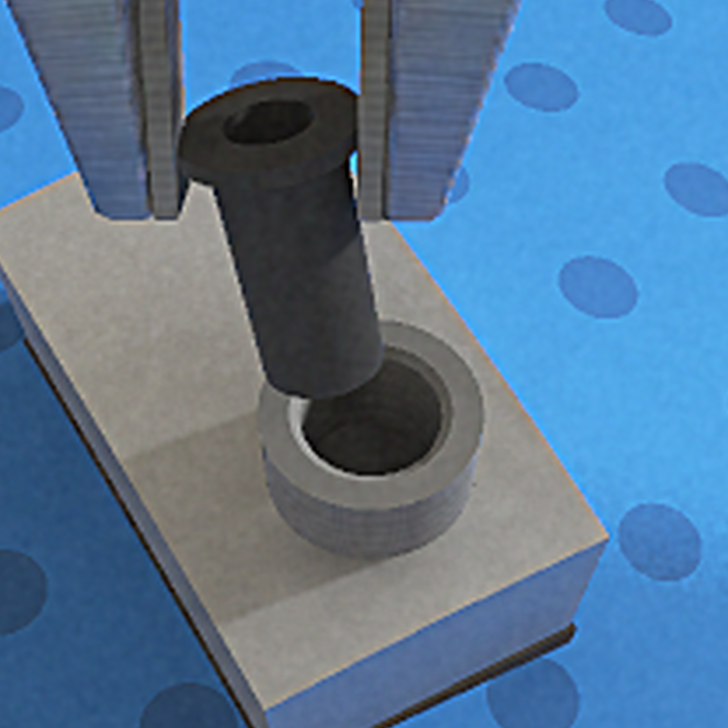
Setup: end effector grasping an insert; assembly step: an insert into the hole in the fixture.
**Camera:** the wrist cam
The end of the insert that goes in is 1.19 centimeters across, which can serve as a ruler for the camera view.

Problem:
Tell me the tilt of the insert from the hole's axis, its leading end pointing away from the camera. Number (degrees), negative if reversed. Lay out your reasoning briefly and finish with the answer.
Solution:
If it were straight, the insert would be seen about 31° from end-on
It's seen about 50° from end-on
Its rear end leans 50 - 31 = 19° away from the camera, so its leading end points towards the camera
So: -19
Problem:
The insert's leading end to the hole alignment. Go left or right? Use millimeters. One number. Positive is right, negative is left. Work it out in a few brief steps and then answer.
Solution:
Leading end at [323, 359], hole at [370, 410]
Gap along the axis ≈ 6.7 mm
Pushed straight in, it lands at [325, 391]
Its miss has a component of 45.5 px left
Scale that way ≈ 9.87 px/mm
Offset = 45.5 / 9.87 = 4.6 mm
So: 4.6
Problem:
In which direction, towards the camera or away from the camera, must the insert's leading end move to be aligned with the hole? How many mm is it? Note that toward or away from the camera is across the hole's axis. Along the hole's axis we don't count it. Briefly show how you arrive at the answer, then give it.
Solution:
Leading end at [323, 359], hole at [370, 410]
Gap along the axis ≈ 6.7 mm
Pushed straight in, it lands at [325, 391]
Its miss has a component of 20.2 px away from the camera
Scale that way ≈ 8.23 px/mm
Offset = 20.2 / 8.23 = 2.5 mm
So: 2.5 mm towards
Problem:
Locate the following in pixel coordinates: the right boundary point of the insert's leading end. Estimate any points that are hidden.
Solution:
[383, 352]
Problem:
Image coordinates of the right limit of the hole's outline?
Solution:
[442, 410]
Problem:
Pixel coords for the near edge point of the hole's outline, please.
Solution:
[372, 472]
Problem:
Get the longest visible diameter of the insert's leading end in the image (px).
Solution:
122
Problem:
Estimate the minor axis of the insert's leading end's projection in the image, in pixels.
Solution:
75
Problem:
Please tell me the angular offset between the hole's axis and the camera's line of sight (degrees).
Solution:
29
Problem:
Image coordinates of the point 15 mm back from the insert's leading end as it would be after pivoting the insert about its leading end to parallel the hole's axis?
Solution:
[318, 276]
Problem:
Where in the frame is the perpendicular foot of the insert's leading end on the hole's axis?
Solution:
[371, 378]
